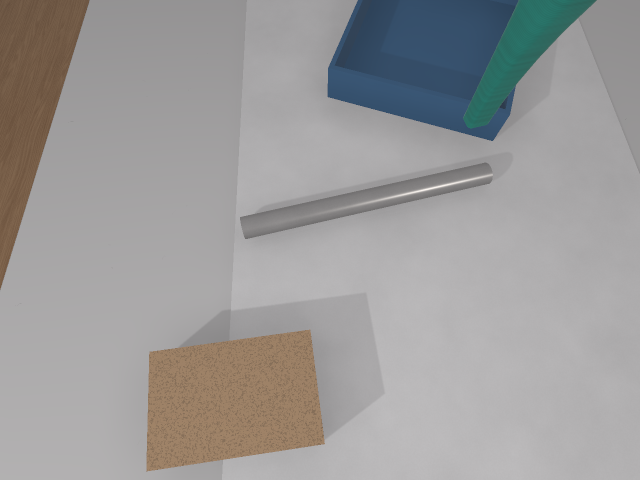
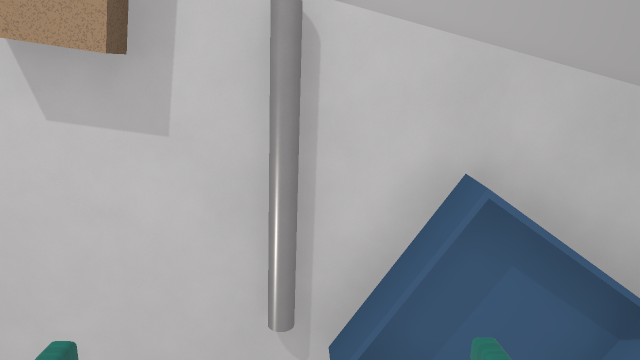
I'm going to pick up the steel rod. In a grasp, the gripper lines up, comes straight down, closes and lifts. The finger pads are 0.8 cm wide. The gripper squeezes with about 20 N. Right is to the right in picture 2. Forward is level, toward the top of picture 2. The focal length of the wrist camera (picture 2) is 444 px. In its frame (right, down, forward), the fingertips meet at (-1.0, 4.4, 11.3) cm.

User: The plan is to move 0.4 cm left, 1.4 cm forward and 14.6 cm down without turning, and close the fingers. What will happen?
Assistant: It's held firmly, and lifts cleanly.
